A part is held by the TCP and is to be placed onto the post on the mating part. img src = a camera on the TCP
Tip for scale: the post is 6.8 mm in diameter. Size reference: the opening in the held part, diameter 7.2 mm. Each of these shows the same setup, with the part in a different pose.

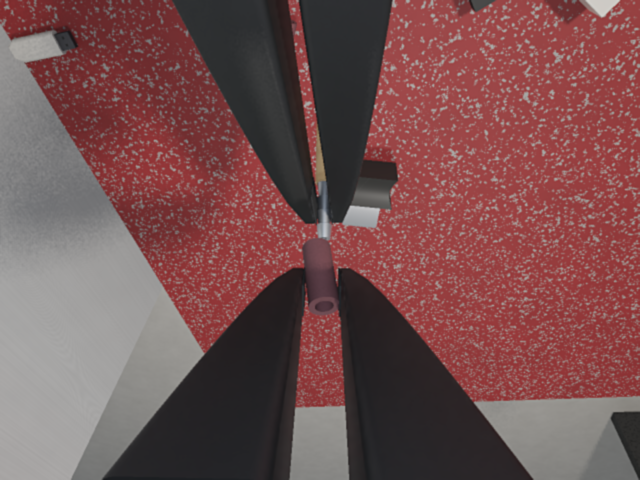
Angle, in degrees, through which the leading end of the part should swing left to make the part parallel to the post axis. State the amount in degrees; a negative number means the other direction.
-7
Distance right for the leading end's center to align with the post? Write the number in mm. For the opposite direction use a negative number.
+3
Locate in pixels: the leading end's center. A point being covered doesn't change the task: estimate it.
[316, 247]

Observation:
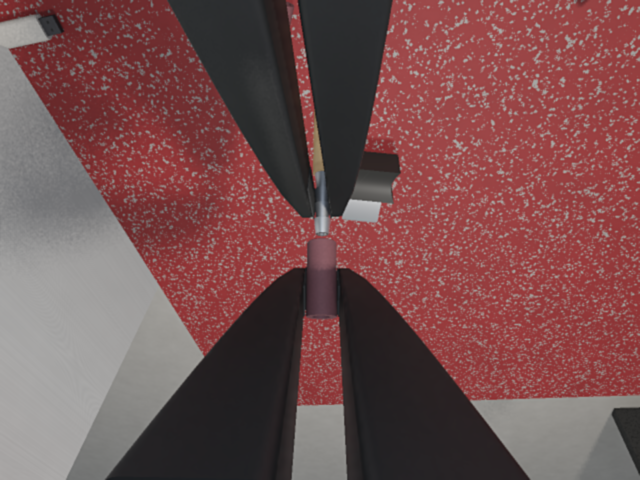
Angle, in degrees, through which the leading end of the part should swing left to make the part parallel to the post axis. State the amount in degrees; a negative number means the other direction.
0
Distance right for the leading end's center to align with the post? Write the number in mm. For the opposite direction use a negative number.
0
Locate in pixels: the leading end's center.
[321, 242]

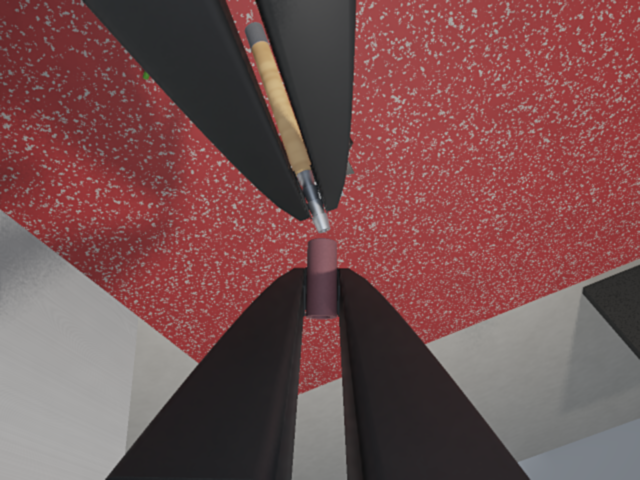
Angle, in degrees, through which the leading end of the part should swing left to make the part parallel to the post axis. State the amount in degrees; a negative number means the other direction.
+19
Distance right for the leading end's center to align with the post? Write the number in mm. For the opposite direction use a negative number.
+2
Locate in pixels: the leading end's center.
[322, 242]

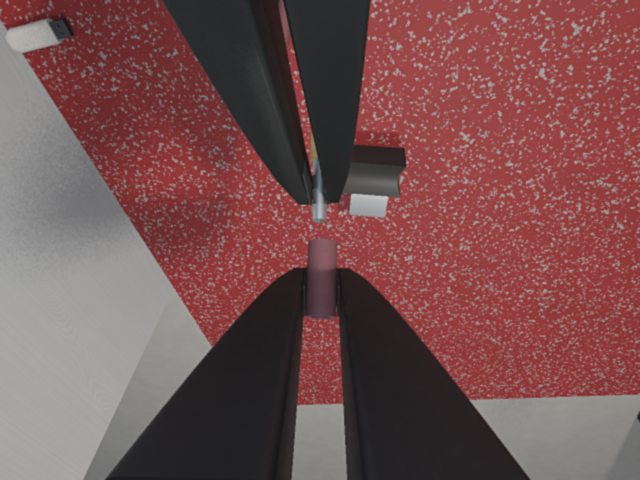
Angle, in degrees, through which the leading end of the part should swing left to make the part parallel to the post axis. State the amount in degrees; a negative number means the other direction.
+1
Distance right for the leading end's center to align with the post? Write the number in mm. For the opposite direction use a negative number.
-2
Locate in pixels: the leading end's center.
[322, 242]

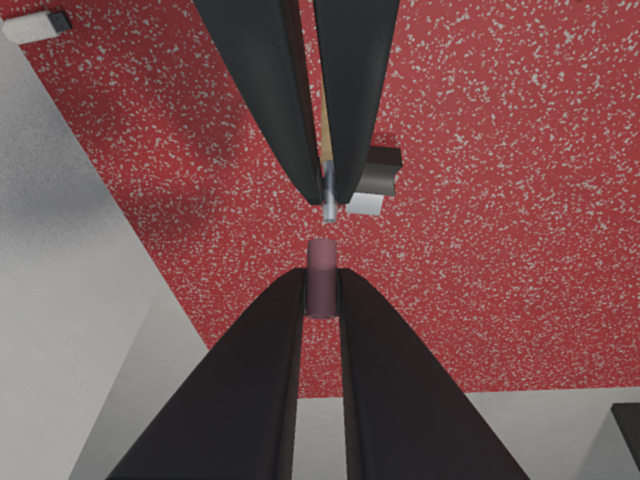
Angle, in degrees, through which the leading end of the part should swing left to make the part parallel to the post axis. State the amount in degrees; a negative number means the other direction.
0
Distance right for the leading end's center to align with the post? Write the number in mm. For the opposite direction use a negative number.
+3
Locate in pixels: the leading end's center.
[322, 242]

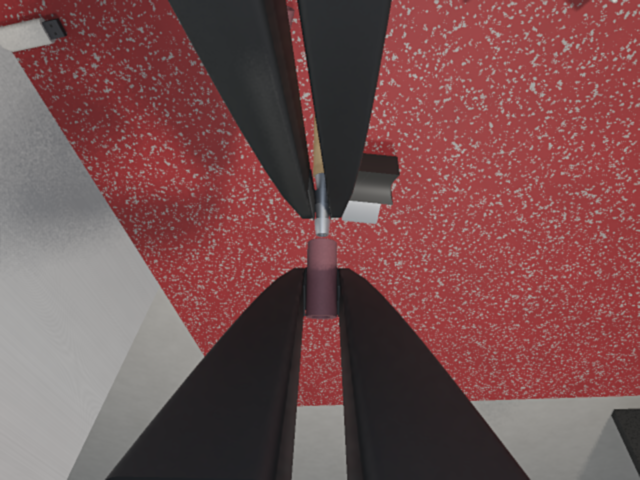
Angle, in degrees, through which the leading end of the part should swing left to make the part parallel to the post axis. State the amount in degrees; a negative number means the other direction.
0
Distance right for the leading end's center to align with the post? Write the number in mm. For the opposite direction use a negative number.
0
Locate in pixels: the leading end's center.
[322, 242]

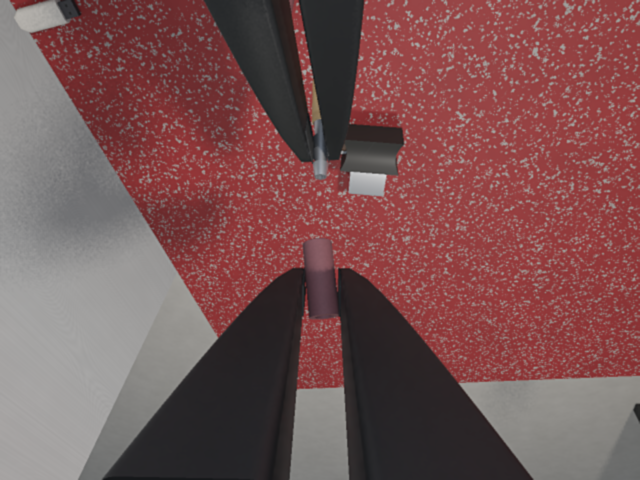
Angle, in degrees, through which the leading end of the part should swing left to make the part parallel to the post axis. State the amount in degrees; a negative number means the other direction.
-6
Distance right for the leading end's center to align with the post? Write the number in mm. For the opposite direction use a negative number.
+1
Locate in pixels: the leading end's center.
[317, 242]

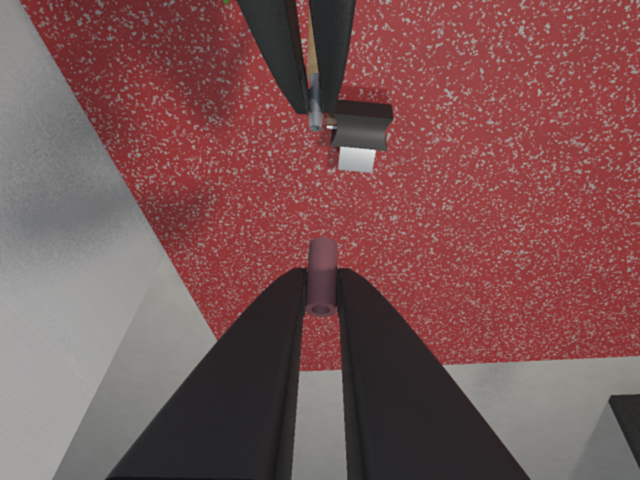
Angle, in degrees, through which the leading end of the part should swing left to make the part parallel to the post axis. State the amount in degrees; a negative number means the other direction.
+2
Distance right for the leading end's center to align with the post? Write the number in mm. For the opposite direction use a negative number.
-4
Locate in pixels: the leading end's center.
[323, 245]
